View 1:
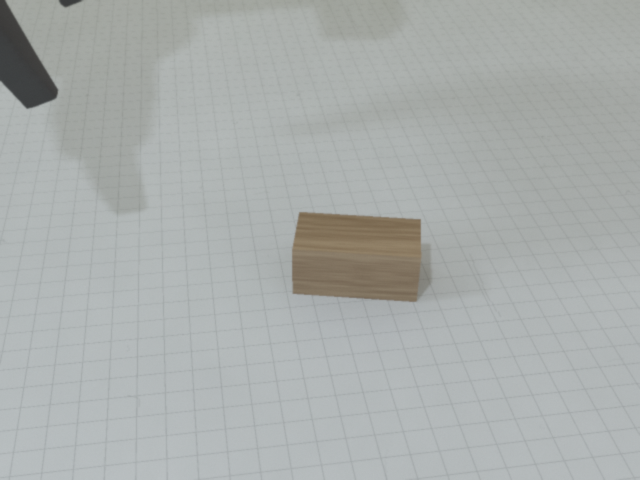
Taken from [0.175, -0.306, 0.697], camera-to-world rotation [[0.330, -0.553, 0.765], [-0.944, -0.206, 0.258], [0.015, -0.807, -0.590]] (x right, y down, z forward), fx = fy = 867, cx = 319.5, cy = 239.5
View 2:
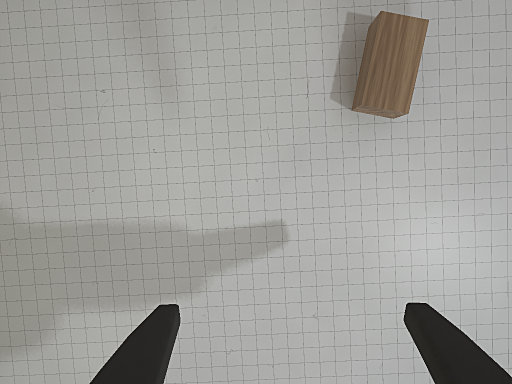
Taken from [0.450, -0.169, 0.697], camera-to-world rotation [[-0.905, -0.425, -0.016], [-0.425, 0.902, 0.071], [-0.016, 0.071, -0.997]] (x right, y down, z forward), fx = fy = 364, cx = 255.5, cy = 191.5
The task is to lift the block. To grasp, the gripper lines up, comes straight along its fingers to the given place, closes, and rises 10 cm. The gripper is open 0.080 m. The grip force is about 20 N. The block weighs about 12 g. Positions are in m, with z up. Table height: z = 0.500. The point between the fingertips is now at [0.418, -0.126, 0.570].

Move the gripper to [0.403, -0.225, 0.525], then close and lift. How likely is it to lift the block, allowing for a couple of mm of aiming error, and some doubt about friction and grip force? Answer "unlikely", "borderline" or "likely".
unlikely

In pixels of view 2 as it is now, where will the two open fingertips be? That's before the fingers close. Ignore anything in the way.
[317, 100] and [492, 97]

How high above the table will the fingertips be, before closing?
0.025 m
